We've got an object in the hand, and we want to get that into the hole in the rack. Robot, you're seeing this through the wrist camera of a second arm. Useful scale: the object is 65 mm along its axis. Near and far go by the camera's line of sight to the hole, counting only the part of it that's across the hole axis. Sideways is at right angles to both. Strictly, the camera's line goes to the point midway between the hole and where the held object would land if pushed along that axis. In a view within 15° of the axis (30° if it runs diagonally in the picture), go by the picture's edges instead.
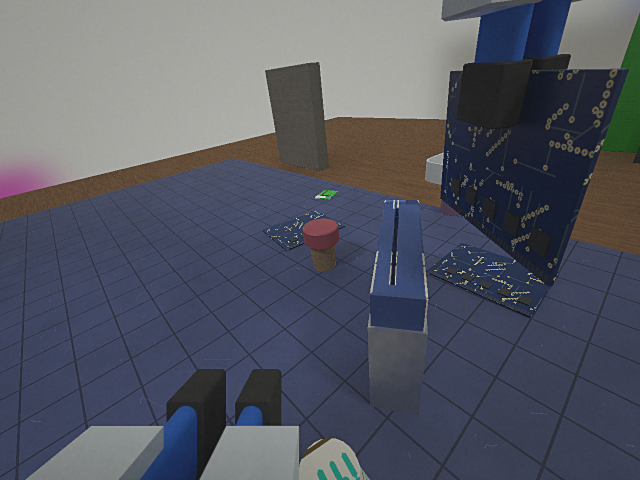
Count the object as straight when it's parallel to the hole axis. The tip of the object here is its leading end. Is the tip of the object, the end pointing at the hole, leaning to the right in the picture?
Yes

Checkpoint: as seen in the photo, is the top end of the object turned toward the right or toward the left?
left

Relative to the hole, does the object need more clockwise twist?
Yes.

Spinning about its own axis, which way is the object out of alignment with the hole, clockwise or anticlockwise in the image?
It's out anticlockwise.

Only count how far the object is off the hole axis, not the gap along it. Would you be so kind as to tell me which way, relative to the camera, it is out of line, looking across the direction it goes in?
Toward the camera

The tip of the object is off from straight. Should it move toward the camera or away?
toward

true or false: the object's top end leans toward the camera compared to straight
true

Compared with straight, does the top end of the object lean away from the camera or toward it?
toward

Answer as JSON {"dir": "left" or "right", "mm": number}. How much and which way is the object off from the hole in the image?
{"dir": "right", "mm": 40}

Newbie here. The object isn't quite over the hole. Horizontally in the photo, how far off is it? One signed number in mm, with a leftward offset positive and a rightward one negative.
-40 mm

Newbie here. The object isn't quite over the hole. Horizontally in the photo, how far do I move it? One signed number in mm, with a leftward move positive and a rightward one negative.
+40 mm
